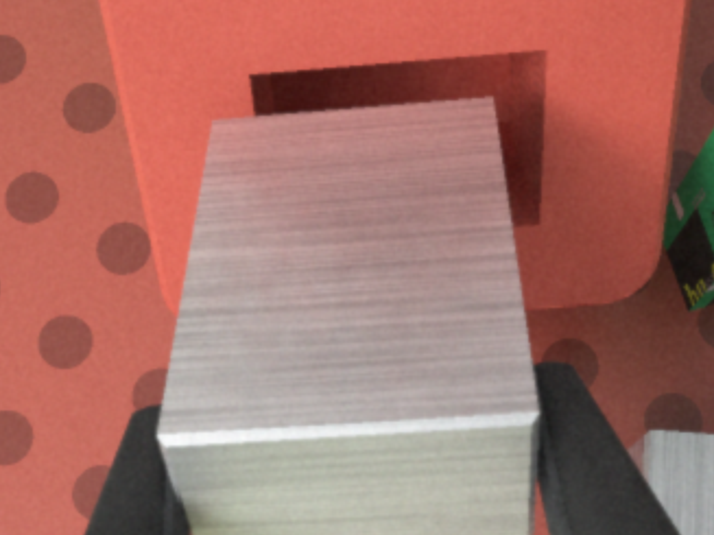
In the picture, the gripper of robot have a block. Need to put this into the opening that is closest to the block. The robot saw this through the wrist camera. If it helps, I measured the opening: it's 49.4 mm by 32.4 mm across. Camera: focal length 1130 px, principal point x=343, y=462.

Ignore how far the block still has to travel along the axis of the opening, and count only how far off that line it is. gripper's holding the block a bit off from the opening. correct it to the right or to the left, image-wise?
to the right

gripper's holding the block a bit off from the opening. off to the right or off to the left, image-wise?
to the left

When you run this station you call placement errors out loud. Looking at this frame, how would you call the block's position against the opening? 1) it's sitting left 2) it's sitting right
1

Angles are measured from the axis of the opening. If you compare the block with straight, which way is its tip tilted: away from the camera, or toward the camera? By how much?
Toward the camera, 6 degrees

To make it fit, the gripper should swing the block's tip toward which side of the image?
Left

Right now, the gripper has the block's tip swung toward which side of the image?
Right

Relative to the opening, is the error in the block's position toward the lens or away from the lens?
Away from the lens
